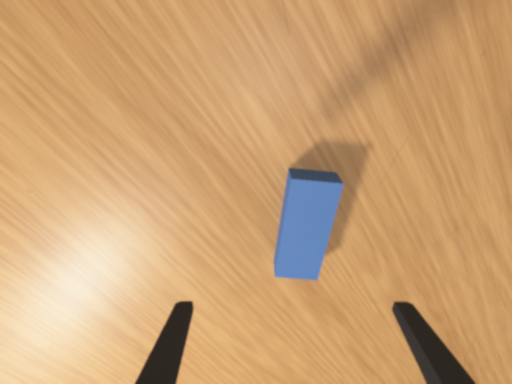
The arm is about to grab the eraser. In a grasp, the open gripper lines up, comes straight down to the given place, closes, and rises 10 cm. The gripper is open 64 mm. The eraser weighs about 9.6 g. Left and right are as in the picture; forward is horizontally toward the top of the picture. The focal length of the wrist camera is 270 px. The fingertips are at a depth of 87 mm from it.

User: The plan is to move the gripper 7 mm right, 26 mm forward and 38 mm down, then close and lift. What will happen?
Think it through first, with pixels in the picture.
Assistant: Open fingertips: (225, 181) and (385, 181)
Their height above the table: 8 mm
Way in: clear.
The fingers overlap it by 3 mm from their tips.
Width at the pads: 20 mm
Once gripped, the pads press on it head-on.
Weight: about 9.6 g
Center of mass: (303, 227), 24 mm horizontally from the middle of where it's gripped
The pads can hold that.
Answer: It's held firmly, and lifts cleanly.

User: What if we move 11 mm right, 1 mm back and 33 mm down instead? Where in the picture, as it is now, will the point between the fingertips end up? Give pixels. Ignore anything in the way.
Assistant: (310, 243)

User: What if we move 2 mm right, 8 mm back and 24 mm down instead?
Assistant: (289, 269)

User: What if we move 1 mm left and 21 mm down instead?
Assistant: (283, 260)

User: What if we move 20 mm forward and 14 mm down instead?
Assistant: (291, 229)
